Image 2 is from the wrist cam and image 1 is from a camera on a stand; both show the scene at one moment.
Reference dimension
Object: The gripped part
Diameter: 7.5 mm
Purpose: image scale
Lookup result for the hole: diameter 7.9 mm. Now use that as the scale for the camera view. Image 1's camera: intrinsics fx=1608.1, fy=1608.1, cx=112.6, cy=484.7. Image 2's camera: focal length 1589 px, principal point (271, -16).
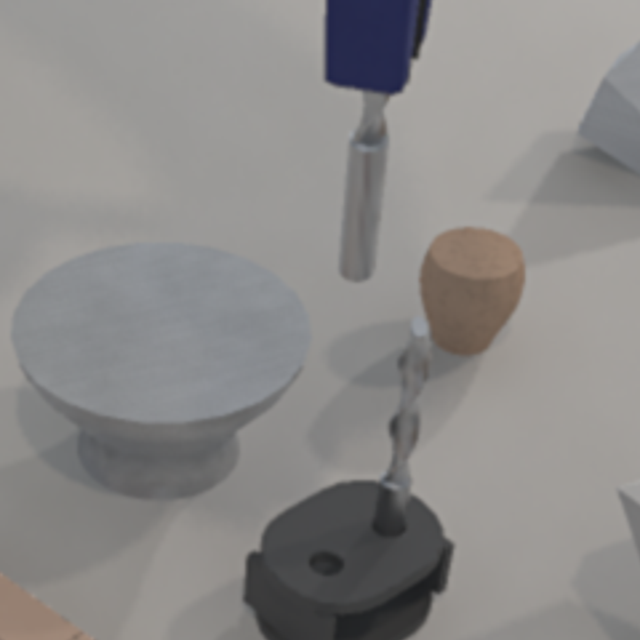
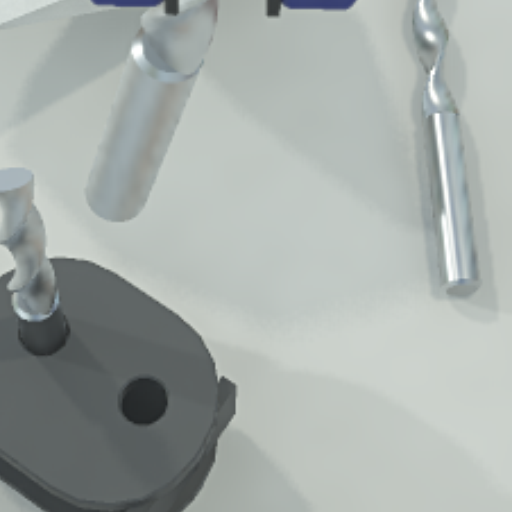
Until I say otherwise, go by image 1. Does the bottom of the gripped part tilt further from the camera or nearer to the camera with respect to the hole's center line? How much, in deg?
Further, 11.7°

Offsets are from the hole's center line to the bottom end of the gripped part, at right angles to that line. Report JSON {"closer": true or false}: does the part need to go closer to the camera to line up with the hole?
{"closer": true}

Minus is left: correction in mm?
0.9 mm

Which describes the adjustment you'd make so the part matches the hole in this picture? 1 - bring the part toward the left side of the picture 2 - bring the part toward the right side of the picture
2

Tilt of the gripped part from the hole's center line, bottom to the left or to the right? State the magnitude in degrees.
Right, 0.7°

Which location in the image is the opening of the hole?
(326, 562)

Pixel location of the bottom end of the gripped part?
(356, 271)

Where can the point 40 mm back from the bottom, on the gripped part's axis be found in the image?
(371, 118)

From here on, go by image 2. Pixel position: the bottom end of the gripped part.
(115, 196)

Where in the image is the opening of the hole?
(143, 400)

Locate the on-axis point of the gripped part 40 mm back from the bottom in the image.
(177, 27)

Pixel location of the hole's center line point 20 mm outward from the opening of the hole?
(139, 360)

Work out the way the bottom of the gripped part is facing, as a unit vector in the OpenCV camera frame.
[-0.24, 0.53, 0.81]

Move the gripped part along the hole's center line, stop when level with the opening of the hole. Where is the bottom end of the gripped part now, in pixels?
(139, 406)

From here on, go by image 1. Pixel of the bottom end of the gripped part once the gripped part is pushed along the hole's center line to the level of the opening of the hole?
(322, 559)

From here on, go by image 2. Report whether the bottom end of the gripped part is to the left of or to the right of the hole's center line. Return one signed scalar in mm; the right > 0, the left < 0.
-0.8

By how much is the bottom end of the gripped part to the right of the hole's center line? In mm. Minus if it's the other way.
-0.8
